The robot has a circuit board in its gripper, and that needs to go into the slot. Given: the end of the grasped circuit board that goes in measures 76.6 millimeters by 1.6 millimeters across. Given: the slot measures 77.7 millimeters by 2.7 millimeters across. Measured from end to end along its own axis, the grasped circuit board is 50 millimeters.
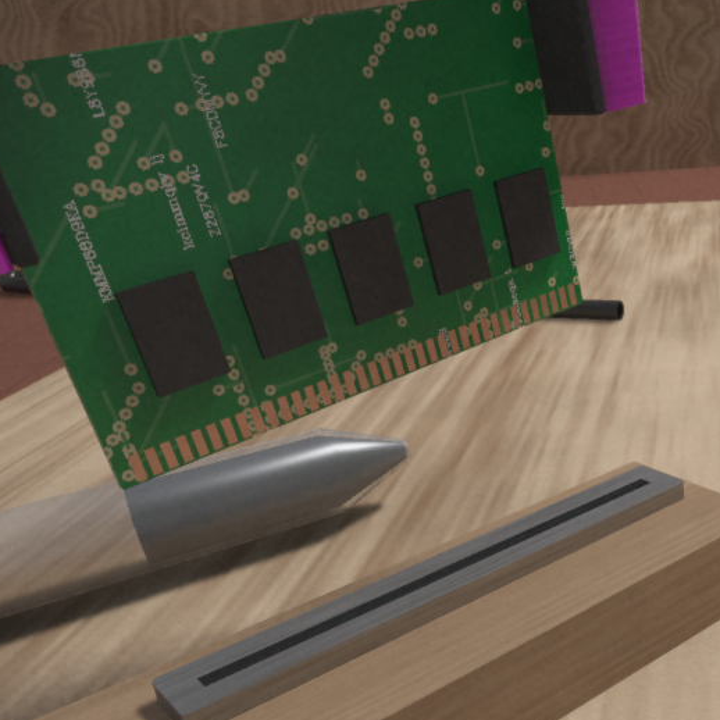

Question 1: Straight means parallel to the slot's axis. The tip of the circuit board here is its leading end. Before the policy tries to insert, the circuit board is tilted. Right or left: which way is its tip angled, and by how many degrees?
Right, 6 degrees
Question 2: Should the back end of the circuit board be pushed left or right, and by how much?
Right, 6°
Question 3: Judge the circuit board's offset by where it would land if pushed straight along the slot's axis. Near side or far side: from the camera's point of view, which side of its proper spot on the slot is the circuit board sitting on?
Far side
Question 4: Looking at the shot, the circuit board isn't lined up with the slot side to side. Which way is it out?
Left
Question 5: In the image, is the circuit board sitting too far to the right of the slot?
No
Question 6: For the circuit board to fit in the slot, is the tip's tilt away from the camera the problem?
Yes
